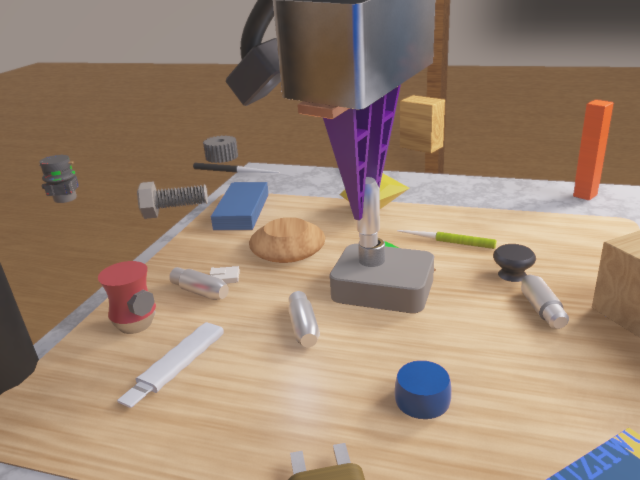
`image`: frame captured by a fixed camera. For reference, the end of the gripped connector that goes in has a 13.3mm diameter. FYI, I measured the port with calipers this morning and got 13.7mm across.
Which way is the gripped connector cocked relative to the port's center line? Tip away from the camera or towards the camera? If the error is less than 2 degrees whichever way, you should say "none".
away
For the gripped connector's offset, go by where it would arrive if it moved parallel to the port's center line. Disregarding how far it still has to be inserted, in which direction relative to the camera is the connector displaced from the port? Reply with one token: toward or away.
toward
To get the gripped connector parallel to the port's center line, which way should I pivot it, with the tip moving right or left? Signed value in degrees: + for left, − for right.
0.0
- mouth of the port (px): [371, 242]
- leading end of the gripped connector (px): [368, 244]
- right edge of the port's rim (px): [380, 242]
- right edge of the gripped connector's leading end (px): [375, 244]
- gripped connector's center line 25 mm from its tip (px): [367, 215]
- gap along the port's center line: 0.7 mm
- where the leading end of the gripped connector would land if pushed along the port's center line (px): [368, 245]
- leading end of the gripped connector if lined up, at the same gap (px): [371, 241]
